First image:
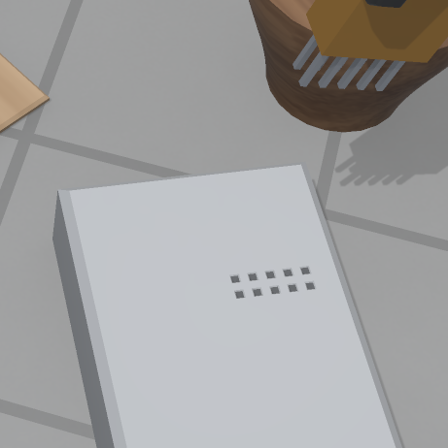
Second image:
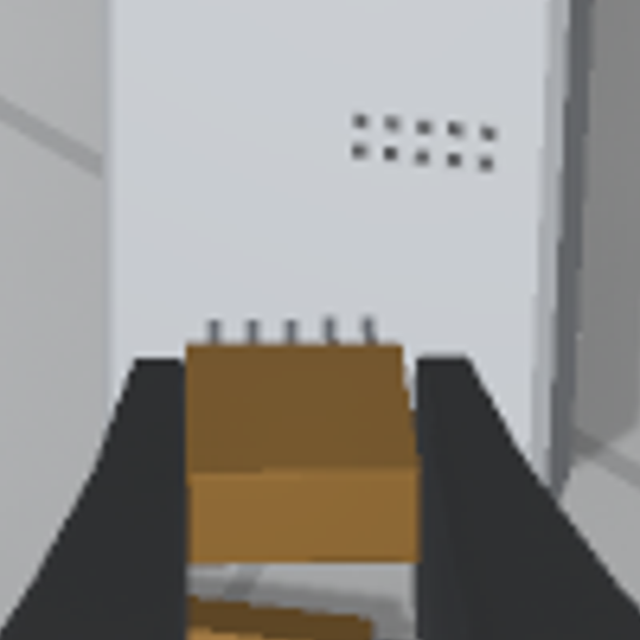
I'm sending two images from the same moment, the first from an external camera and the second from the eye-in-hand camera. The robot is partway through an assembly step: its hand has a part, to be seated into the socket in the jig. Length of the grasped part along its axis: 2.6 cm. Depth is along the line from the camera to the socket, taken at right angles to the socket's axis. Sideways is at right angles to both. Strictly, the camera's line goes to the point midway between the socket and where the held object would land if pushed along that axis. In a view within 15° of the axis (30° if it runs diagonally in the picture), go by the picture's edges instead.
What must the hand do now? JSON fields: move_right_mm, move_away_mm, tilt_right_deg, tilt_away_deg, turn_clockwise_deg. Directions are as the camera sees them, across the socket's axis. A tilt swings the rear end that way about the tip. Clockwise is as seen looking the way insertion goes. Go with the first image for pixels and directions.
{"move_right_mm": 0.6, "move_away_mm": -1.0, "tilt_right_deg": -14, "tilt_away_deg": -7, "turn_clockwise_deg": 1}
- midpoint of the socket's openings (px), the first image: (272, 282)
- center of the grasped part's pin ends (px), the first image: (337, 77)
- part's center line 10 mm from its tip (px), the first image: (379, 21)
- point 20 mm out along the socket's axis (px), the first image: (300, 201)
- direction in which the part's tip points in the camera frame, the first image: [-0.28, 0.57, 0.77]
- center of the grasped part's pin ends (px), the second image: (291, 341)
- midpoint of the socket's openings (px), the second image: (423, 142)
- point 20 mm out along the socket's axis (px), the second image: (368, 232)
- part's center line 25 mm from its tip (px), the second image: (303, 512)
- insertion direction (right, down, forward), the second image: [0.26, -0.32, 0.91]
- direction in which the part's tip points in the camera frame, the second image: [0.00, -0.35, 0.94]
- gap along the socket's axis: 43.7 mm
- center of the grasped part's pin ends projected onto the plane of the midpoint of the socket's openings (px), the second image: (423, 128)
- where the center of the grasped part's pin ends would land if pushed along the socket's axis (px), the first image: (270, 275)
